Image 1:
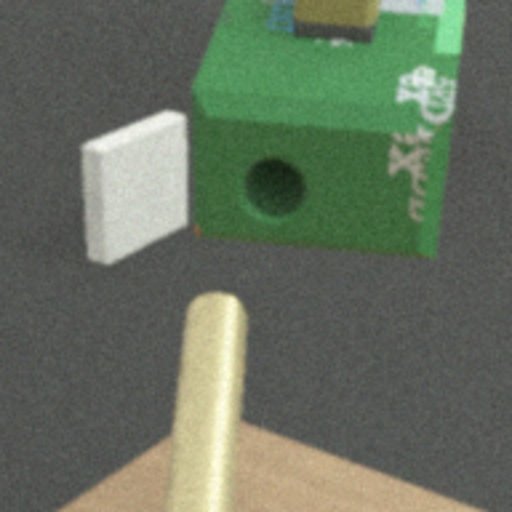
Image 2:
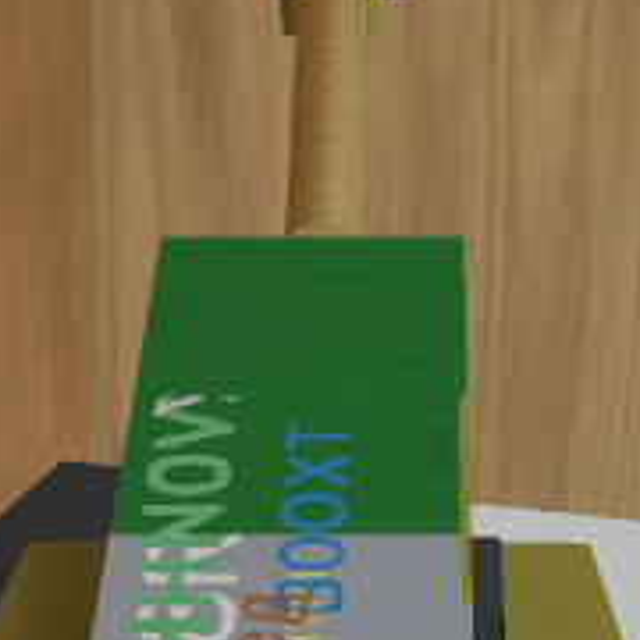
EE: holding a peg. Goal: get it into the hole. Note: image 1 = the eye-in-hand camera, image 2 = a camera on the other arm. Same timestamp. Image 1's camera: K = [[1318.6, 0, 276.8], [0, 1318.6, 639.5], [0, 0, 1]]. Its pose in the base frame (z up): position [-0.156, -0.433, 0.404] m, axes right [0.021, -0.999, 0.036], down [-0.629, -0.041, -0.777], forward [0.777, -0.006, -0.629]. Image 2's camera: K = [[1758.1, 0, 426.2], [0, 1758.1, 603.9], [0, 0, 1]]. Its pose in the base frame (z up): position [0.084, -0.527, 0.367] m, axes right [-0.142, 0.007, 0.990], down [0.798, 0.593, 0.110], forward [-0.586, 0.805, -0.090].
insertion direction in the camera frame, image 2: [0.00, 0.74, -0.68]
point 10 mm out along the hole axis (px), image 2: (317, 362)
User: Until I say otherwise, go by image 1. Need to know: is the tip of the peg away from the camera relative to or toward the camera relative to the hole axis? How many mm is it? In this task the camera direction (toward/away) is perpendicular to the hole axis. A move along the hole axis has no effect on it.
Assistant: away, 1 mm
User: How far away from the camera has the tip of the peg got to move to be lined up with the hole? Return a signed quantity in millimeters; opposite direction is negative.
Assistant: -1
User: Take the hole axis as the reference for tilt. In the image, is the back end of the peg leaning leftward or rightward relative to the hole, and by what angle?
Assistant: Rightward, 6°
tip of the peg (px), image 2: (322, 251)
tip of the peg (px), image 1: (216, 319)
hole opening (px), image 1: (273, 190)
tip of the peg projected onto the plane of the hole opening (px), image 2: (307, 474)
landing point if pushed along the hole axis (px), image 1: (254, 192)
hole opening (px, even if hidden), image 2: (311, 451)
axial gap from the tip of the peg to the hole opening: 27 mm
